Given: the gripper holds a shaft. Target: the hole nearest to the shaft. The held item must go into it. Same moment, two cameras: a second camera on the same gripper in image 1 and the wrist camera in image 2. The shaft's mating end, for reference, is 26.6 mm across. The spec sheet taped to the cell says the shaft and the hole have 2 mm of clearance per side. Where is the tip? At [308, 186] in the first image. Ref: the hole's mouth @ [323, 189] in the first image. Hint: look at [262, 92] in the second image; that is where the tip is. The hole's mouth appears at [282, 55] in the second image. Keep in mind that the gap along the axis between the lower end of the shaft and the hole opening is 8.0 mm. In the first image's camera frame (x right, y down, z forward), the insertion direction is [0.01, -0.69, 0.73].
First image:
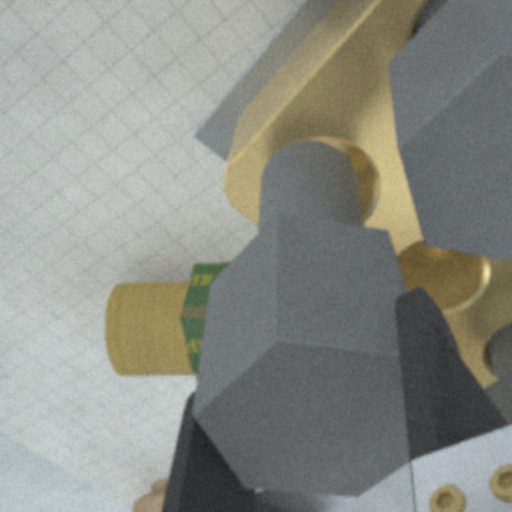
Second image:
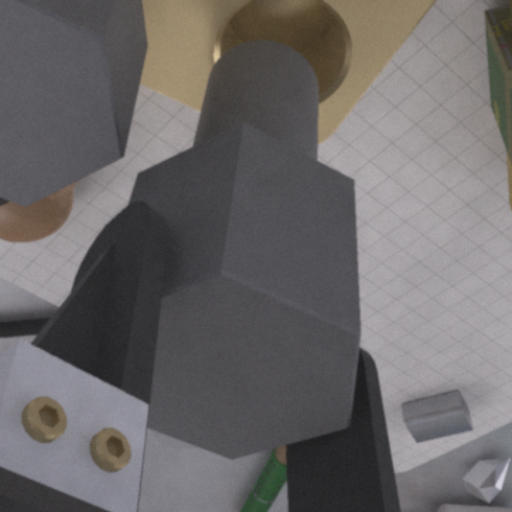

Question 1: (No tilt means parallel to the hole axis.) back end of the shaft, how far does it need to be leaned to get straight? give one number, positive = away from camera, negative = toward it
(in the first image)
+3°
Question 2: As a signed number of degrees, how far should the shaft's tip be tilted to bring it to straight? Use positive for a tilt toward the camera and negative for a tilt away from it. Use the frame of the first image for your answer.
+3°
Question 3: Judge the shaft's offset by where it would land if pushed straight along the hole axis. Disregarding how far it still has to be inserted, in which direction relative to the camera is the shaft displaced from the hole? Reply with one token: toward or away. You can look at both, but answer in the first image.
toward
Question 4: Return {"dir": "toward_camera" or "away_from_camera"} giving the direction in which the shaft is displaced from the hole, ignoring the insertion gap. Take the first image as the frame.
{"dir": "toward_camera"}
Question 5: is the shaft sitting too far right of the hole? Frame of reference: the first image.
no
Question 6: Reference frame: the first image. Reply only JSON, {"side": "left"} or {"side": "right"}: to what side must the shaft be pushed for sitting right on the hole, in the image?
{"side": "right"}
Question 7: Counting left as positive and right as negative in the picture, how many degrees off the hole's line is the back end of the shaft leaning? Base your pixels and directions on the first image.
-4°
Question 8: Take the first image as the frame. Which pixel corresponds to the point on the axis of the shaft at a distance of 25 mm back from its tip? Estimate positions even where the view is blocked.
[311, 235]
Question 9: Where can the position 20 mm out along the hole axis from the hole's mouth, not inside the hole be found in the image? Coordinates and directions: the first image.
[321, 228]
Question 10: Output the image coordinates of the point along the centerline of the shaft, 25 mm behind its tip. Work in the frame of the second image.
[255, 151]
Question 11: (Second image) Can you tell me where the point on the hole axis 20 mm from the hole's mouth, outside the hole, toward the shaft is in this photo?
[284, 103]
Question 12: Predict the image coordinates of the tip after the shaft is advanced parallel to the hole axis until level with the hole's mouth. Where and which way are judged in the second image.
[262, 74]
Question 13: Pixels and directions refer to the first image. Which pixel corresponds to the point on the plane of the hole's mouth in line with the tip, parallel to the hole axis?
[310, 171]
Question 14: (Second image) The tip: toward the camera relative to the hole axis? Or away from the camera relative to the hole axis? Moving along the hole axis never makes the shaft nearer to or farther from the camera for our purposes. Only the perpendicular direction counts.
away
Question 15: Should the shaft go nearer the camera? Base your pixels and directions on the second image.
Yes
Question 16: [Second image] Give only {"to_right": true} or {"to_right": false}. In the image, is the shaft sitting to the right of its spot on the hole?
{"to_right": false}
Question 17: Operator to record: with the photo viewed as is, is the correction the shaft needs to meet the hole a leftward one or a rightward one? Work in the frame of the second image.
Rightward
